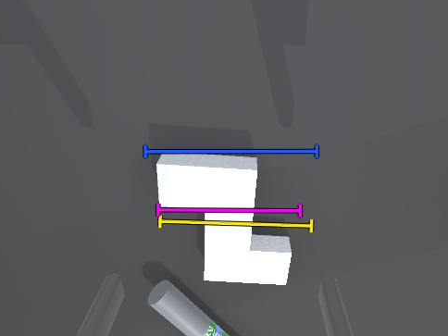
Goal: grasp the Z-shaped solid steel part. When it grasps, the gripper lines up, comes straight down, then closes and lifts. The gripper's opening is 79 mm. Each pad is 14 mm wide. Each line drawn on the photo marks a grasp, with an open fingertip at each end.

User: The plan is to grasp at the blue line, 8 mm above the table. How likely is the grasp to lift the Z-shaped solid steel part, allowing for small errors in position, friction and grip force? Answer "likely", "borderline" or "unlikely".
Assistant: unlikely
